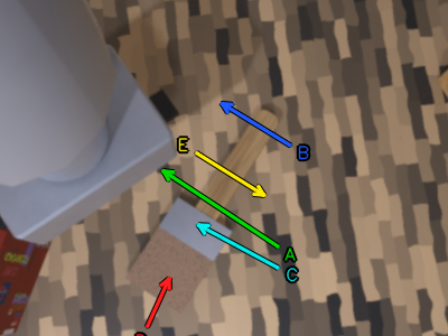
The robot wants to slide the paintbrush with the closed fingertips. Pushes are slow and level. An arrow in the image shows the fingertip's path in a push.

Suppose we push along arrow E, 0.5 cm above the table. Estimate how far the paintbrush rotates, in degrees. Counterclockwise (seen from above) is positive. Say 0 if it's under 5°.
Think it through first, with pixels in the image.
The push goes from [196, 153] to [263, 195].
In the image, it goes mostly right.
The center of mass is at [201, 220].
The push's line passes above the center of mass.
Pushing right, above the center of mass, turns it clockwise.
Answer: -31
